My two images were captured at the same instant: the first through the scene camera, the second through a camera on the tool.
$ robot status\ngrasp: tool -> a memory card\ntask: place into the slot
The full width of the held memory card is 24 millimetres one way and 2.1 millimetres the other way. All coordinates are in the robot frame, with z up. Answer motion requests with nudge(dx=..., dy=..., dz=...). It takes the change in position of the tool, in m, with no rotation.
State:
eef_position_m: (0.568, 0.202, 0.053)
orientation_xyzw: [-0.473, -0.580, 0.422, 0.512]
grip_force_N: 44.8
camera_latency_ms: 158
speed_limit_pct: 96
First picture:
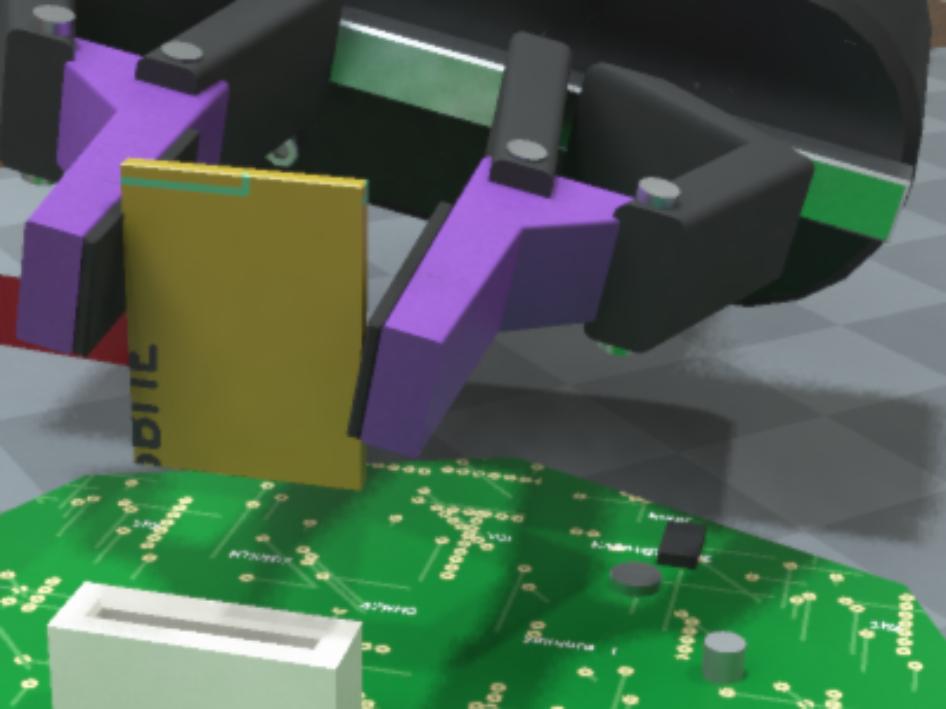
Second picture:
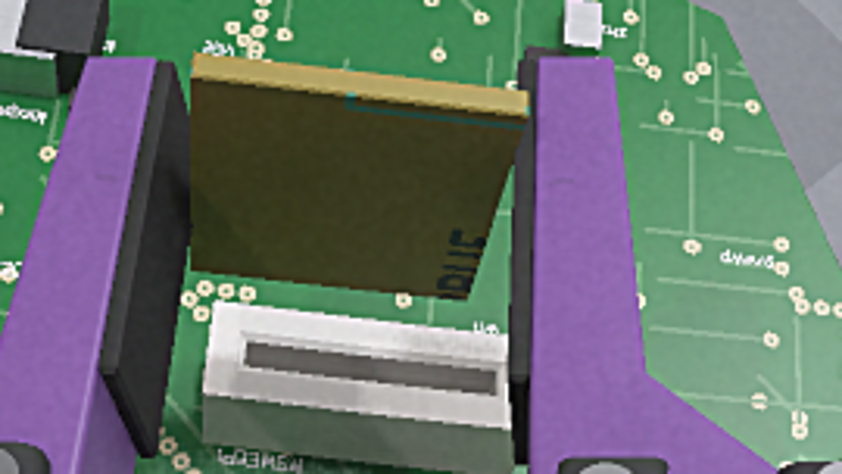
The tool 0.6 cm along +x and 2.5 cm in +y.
nudge(dx=0.006, dy=0.025, dz=0.000)
